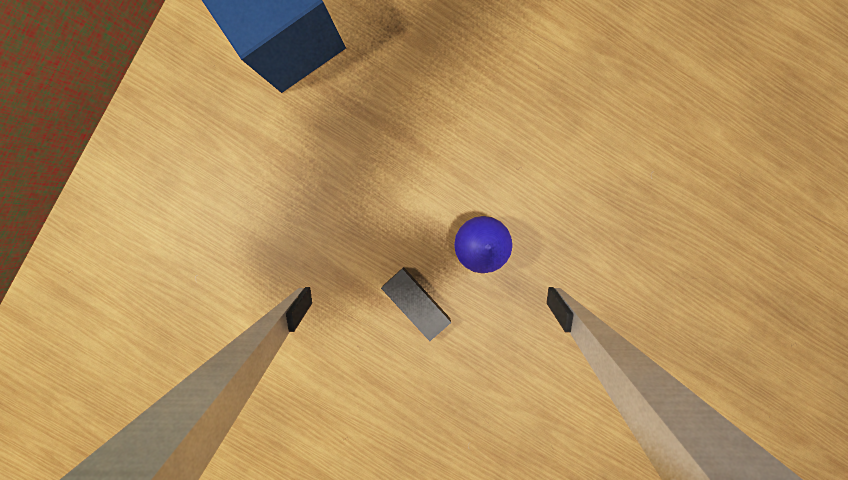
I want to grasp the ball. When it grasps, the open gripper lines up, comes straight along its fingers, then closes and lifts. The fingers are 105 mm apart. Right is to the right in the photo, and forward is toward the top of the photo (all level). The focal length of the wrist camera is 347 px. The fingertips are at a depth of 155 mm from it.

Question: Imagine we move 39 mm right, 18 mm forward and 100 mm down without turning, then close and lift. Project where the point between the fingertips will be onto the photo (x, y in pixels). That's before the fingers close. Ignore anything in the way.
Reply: [482, 239]

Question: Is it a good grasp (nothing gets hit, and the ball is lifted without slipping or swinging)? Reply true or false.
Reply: true

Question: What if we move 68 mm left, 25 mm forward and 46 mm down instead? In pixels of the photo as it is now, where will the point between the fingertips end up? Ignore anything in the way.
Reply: [310, 233]

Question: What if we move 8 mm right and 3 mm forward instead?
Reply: [447, 287]
